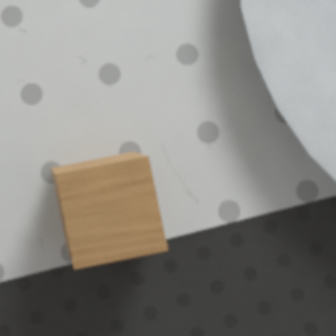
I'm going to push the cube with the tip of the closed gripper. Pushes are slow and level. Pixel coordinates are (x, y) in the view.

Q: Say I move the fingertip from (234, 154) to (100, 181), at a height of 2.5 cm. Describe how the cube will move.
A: It slides, and turns counterclockwise by about 40° (seen from above).
